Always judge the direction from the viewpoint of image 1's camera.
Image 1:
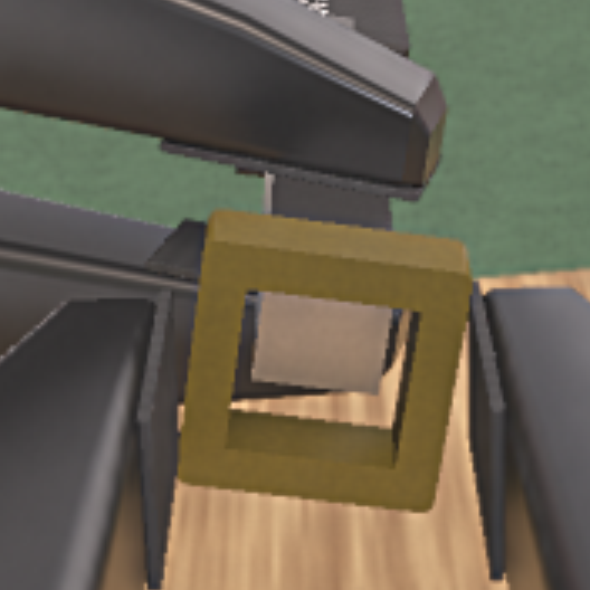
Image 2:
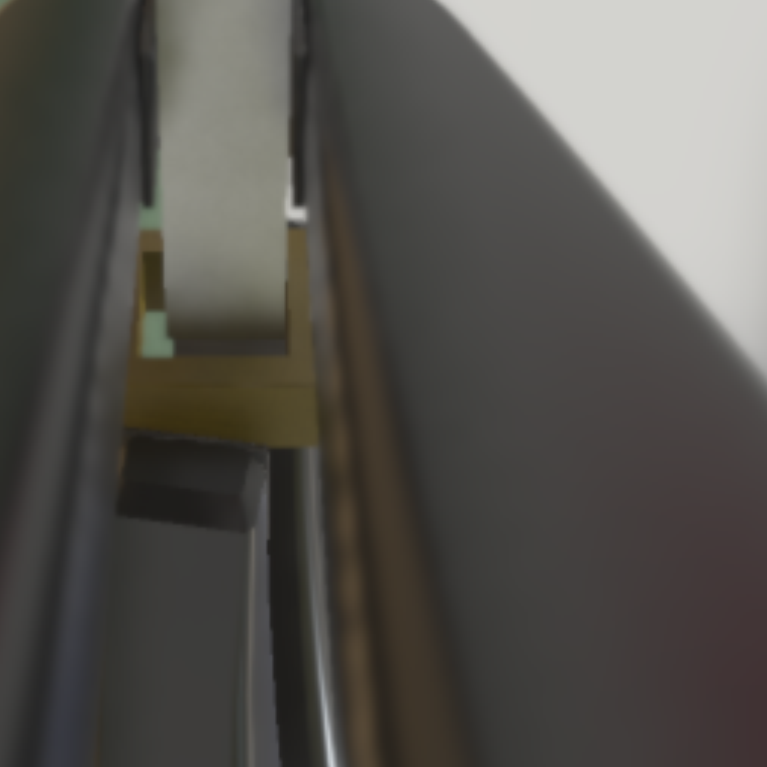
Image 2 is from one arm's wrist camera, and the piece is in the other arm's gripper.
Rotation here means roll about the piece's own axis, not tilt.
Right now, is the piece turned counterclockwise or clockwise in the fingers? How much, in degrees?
Clockwise, 10°
